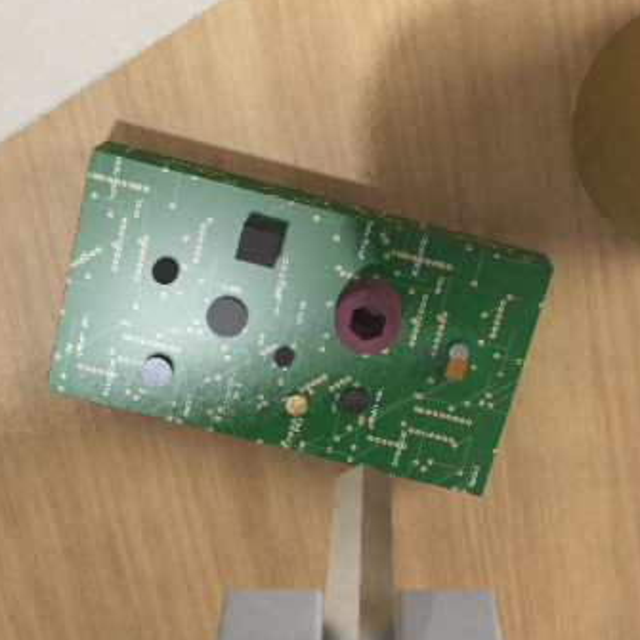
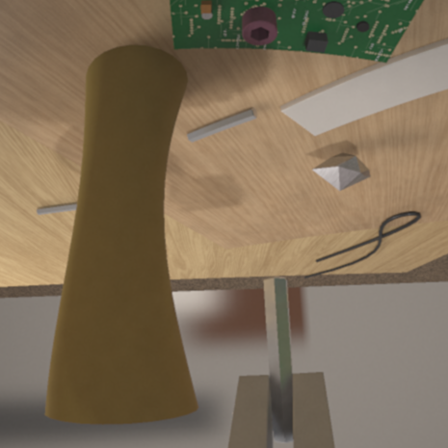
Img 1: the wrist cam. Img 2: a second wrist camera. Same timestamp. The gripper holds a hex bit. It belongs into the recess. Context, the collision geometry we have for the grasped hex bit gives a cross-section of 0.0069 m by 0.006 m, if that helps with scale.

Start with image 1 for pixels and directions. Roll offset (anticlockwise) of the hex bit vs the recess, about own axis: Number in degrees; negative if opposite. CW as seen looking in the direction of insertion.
15

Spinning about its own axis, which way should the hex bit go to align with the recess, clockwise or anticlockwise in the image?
It should go clockwise.

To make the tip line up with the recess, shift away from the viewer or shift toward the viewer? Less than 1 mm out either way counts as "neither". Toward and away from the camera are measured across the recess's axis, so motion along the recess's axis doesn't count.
Away

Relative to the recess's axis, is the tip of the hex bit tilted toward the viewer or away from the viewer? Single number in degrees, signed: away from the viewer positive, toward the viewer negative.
0
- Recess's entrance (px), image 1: (367, 322)
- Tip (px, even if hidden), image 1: (363, 490)
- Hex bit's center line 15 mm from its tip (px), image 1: (361, 556)
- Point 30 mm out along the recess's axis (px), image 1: (366, 376)
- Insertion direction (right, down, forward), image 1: [0.01, -0.28, 0.96]
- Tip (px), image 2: (275, 278)
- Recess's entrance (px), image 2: (259, 34)
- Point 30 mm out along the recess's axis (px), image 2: (262, 95)
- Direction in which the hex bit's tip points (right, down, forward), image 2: [-0.07, -0.98, 0.16]
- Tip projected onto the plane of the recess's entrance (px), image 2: (262, 46)
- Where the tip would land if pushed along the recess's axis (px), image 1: (368, 288)
